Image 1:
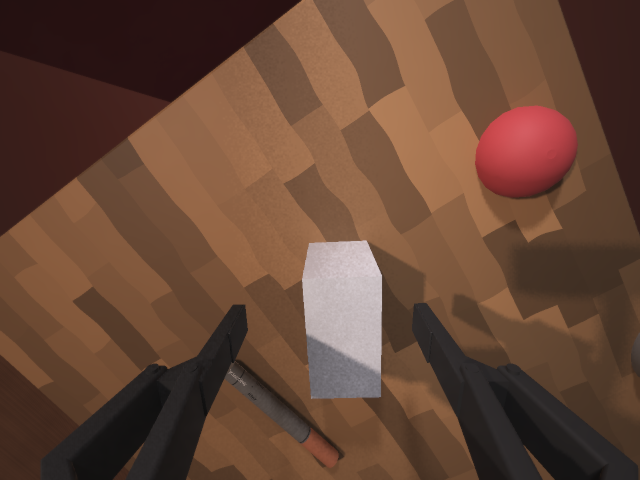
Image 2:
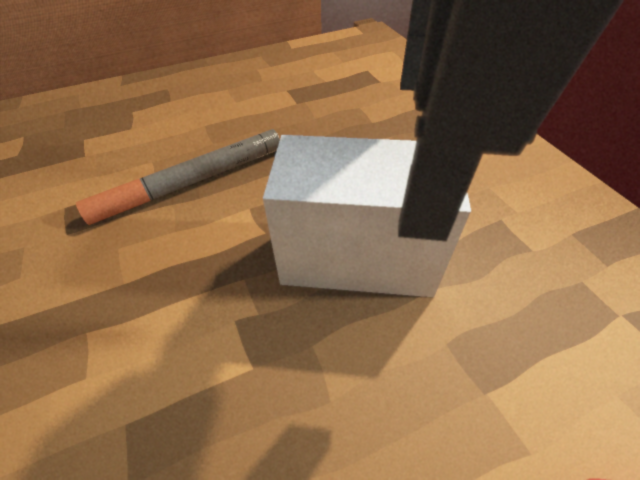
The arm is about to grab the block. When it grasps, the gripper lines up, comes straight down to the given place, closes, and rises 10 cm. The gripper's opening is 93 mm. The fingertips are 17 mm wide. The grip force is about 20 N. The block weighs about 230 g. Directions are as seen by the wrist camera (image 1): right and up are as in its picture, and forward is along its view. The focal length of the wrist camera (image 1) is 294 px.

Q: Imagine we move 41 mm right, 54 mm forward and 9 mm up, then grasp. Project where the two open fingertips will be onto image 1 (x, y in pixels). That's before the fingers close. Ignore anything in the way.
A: [319, 287] and [445, 286]

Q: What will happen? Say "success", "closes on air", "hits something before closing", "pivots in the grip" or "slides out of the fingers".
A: hits something before closing
